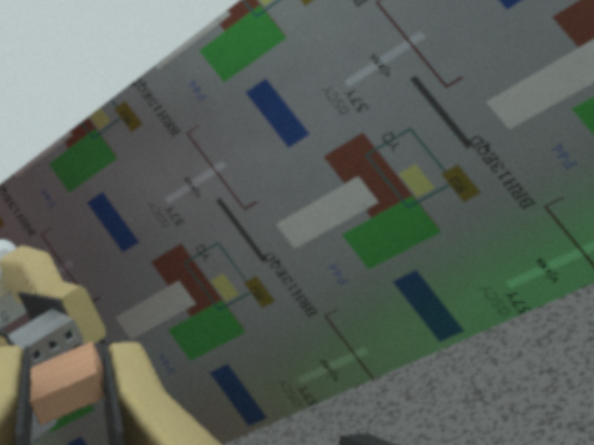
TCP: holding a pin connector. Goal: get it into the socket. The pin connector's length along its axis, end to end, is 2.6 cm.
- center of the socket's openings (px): (53, 345)
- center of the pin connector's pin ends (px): (66, 354)
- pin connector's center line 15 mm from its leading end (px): (67, 378)
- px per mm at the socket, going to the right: 3.6
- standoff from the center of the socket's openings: 13.6 mm
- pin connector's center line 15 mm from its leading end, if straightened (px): (82, 365)
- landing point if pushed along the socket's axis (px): (53, 345)
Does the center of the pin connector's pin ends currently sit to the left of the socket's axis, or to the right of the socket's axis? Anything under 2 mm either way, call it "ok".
ok
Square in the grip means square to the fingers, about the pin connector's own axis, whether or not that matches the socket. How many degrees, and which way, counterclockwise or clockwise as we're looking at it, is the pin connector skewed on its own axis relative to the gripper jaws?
22 degrees counterclockwise
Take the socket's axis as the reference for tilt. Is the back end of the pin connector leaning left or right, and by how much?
Left, 14°
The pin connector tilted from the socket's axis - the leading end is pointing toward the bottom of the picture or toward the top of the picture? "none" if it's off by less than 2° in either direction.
up
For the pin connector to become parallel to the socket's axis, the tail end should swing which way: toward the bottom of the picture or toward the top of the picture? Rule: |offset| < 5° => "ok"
up
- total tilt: 18°
